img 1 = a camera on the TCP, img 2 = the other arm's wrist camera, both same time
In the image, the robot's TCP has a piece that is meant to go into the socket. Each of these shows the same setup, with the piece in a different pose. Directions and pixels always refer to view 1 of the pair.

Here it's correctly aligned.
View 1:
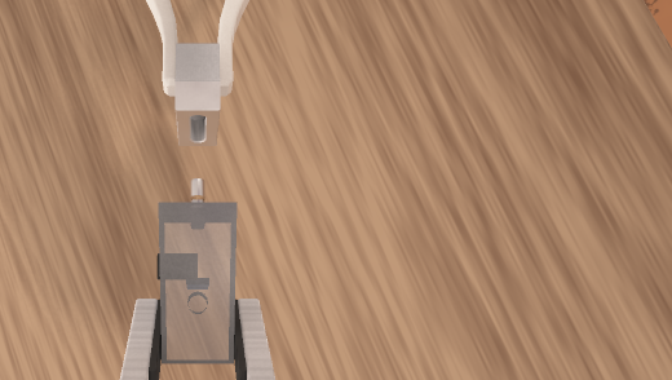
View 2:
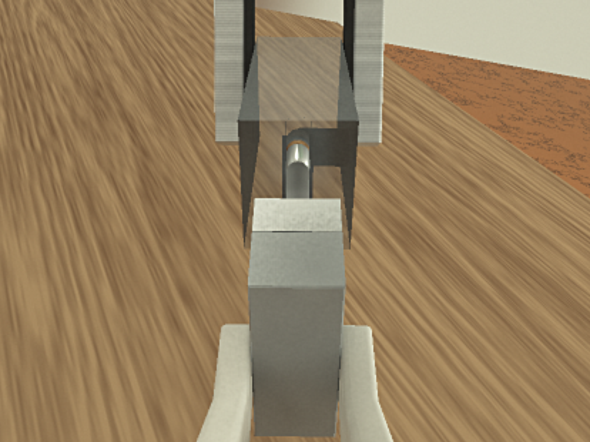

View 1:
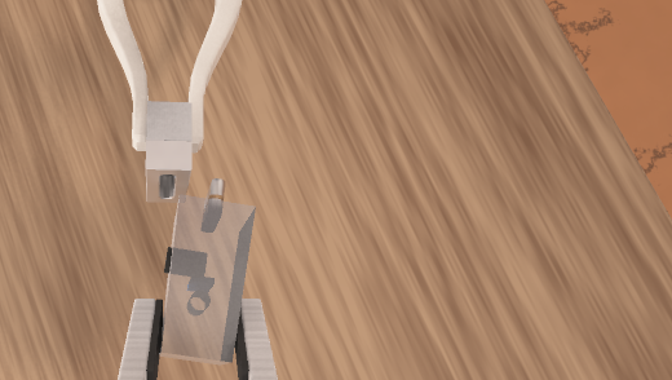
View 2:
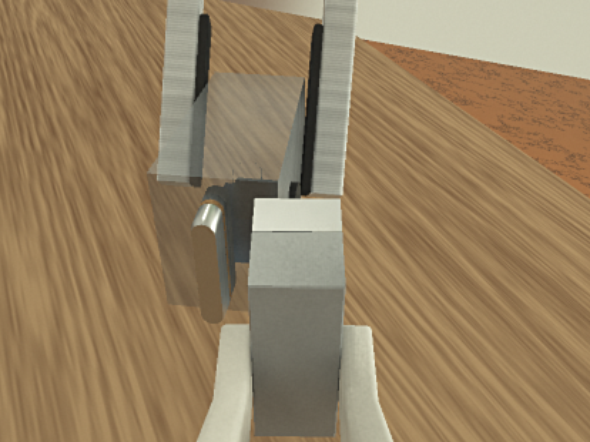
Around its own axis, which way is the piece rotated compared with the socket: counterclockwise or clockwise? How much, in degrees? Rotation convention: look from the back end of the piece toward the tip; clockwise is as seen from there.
Clockwise, 1°
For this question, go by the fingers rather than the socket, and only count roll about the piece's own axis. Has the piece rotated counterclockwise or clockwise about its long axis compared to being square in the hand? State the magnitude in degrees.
Clockwise, 6°
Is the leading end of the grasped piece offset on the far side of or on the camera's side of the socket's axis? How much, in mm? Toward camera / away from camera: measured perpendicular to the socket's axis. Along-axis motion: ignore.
Far side, 1.7 mm
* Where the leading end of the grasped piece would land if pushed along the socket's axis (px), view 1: (215, 189)

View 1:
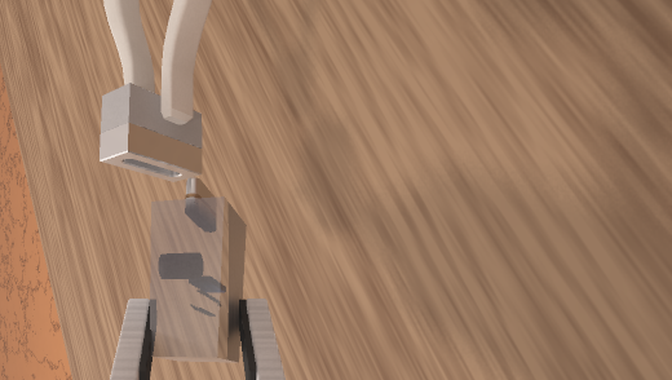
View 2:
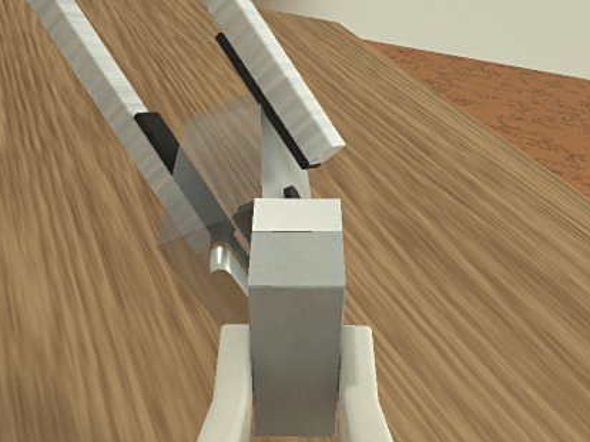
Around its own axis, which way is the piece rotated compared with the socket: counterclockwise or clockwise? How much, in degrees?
Clockwise, 25°
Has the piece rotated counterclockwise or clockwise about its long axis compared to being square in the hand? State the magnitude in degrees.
Counterclockwise, 17°
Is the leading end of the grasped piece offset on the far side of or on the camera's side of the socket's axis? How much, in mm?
Far side, 2.1 mm
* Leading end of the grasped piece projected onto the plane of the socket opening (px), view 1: (202, 170)

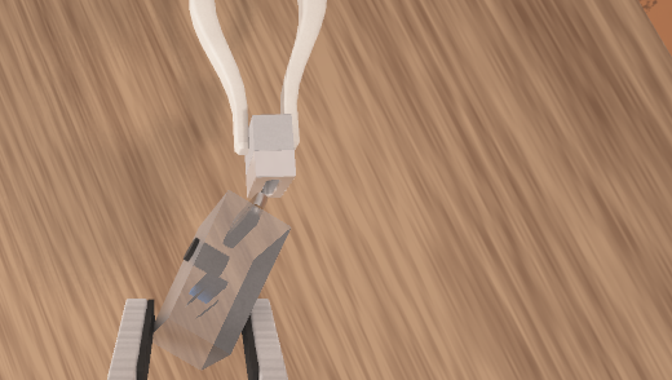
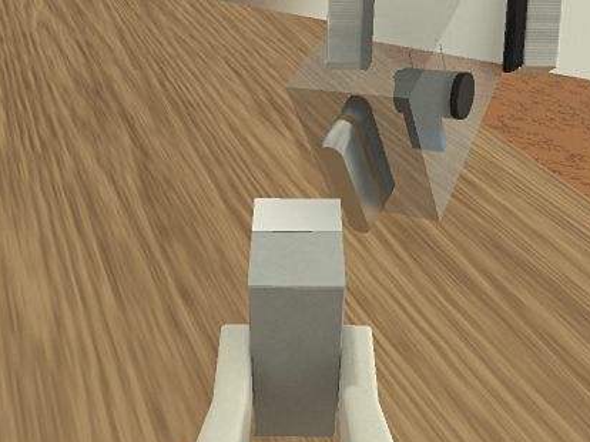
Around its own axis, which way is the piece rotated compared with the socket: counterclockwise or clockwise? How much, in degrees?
Clockwise, 15°
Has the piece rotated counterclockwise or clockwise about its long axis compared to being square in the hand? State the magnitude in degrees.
Clockwise, 20°
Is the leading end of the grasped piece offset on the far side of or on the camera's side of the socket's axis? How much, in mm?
Camera's side, 12.9 mm
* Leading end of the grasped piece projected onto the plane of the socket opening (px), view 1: (249, 181)

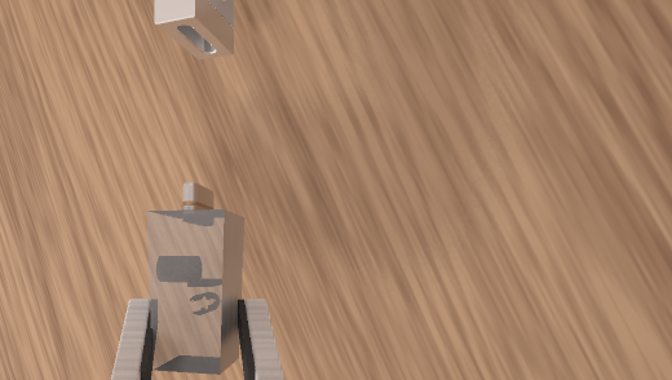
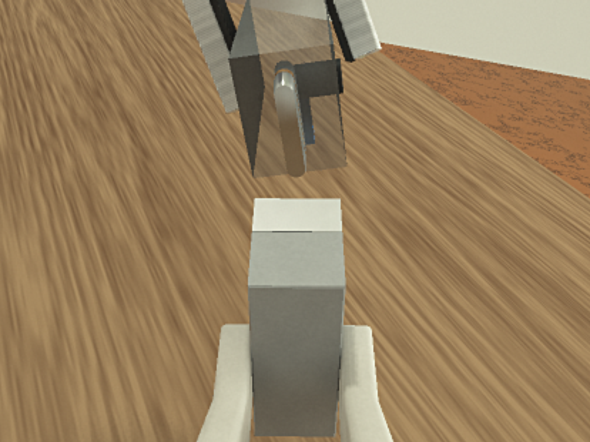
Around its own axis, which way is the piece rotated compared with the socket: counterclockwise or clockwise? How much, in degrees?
Clockwise, 8°
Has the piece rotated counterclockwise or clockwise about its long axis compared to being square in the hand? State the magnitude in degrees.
Counterclockwise, 16°
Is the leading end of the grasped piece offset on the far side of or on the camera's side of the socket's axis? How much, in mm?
Camera's side, 2.0 mm
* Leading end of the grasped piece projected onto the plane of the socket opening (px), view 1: (200, 38)
